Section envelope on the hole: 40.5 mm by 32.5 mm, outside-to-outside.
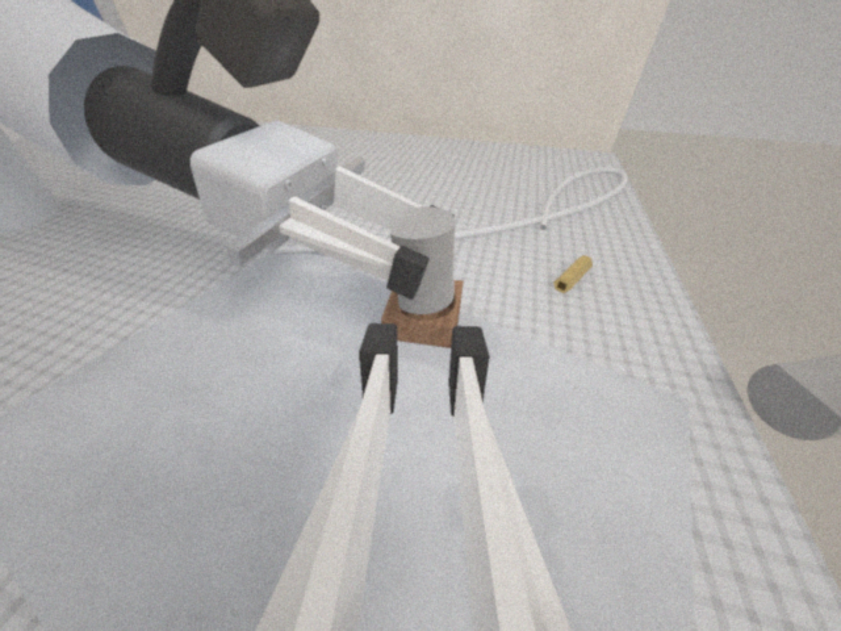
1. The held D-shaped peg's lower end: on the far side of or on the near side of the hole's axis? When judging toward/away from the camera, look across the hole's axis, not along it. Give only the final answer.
near side
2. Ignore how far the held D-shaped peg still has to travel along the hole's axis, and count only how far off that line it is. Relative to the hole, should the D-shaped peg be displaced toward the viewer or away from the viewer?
Away from the viewer
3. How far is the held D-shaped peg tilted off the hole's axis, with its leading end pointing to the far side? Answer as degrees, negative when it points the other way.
-2.3
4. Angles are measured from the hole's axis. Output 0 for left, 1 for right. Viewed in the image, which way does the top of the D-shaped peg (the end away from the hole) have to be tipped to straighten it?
1
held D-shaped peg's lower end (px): (423, 294)
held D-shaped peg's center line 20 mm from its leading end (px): (421, 266)
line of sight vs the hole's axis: 48.9°
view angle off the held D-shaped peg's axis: 52.1°
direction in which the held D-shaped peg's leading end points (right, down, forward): [0.05, 0.74, 0.67]
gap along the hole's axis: 12 mm
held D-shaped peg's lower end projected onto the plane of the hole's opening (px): (423, 308)
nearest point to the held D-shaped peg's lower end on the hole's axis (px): (425, 284)
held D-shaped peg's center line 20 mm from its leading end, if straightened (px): (423, 267)
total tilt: 4.3°
